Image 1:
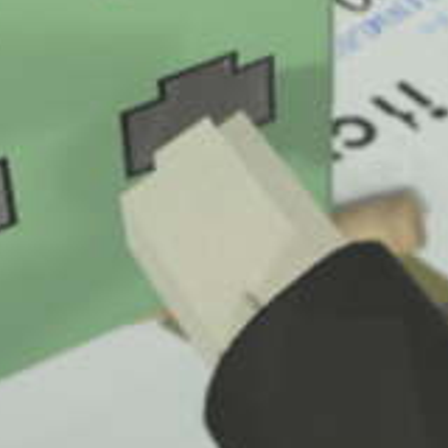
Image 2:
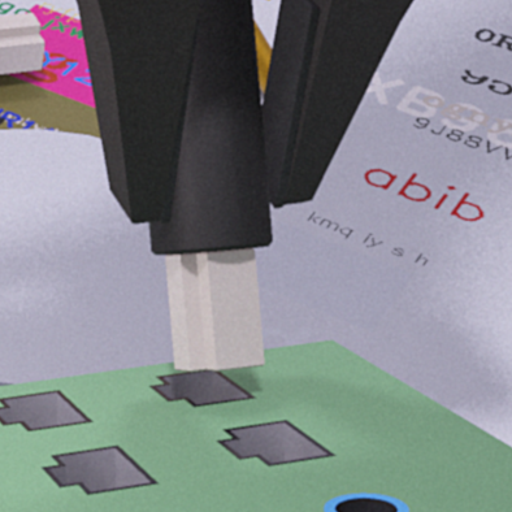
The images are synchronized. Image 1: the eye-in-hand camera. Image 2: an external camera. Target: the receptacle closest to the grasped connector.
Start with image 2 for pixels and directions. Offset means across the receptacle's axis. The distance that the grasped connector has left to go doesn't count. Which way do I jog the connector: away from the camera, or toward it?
away

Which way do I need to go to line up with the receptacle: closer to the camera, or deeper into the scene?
Deeper into the scene.

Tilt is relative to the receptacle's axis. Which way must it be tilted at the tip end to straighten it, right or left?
left

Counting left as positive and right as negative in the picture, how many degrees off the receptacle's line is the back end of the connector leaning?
4°

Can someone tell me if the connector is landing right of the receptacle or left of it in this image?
It's landing right of it.

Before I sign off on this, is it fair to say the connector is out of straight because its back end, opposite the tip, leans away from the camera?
Yes
